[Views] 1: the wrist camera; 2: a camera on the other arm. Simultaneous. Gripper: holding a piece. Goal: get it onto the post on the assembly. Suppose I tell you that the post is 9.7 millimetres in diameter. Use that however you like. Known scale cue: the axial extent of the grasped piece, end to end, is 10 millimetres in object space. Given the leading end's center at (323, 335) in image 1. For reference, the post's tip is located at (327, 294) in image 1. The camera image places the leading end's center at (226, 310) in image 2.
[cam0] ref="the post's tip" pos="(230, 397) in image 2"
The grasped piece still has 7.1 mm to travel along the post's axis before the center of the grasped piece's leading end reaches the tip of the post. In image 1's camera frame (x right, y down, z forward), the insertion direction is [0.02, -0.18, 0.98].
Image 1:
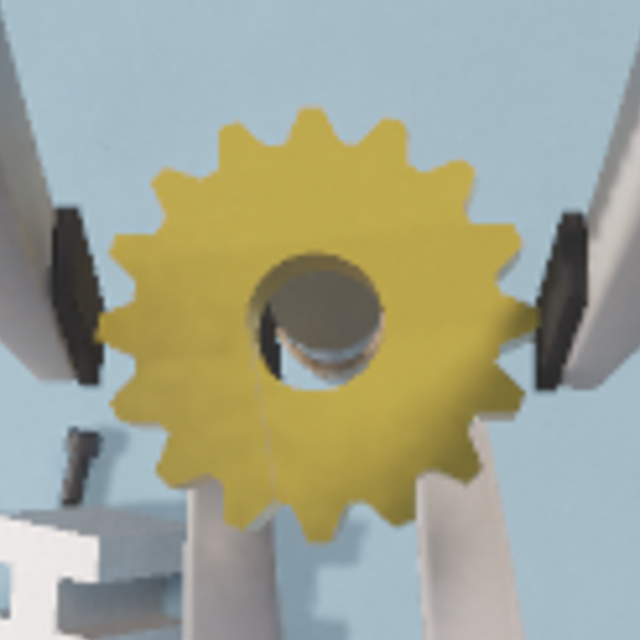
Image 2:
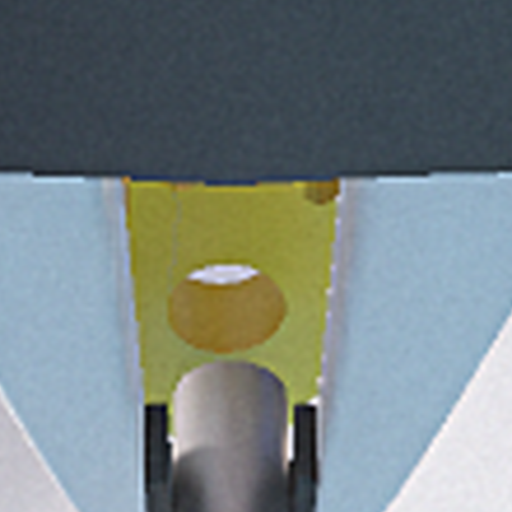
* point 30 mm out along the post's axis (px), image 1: (319, 267)
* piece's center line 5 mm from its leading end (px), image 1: (319, 328)
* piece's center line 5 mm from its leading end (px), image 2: (224, 273)
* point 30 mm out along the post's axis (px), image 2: (230, 172)
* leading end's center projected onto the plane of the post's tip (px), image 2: (226, 369)
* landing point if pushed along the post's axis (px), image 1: (325, 338)
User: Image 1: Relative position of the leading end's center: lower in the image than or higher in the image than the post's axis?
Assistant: lower
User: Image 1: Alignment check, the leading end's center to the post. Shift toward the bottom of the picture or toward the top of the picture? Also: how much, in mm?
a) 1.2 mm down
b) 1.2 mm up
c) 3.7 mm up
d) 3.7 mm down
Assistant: c
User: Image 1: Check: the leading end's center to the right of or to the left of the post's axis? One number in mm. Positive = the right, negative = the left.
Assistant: -0.2
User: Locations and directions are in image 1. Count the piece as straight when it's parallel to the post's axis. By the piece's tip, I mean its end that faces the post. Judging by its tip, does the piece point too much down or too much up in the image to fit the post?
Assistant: down
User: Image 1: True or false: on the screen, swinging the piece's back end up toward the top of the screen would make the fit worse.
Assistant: True
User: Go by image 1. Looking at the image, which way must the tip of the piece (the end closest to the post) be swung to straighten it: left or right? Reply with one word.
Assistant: left
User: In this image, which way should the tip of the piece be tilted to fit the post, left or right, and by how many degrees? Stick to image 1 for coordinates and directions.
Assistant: Left, 3 degrees
